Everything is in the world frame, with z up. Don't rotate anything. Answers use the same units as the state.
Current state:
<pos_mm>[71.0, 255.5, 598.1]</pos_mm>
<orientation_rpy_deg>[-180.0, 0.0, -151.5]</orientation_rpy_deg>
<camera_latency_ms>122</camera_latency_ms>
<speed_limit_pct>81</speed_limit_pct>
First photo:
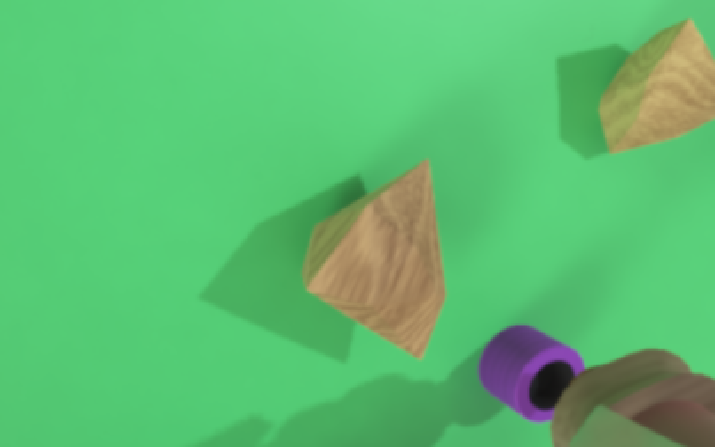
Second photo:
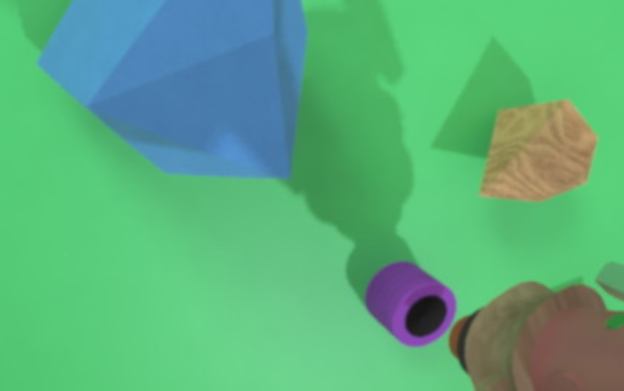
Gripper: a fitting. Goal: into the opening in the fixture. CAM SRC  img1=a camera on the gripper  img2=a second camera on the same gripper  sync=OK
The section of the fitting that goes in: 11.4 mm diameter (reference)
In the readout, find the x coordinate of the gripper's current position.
71.0 mm
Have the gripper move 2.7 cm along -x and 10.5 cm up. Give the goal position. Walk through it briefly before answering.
Now at [71.0, 255.5, 598.1]
Move by [-27.0, 0.0, 105.0]
x: 71.0 - 27.0 = 44.0
y: 255.5 + 0.0 = 255.5
z: 598.1 + 105.0 = 703.1
Answer: [44.0, 255.5, 703.1]
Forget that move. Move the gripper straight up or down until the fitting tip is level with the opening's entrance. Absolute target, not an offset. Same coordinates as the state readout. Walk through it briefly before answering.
Now at [71.0, 255.5, 598.1]
Move by [0.0, 0.0, -12.5]
x: 71.0 + 0.0 = 71.0
y: 255.5 + 0.0 = 255.5
z: 598.1 - 12.5 = 585.6
Answer: [71.0, 255.5, 585.6]
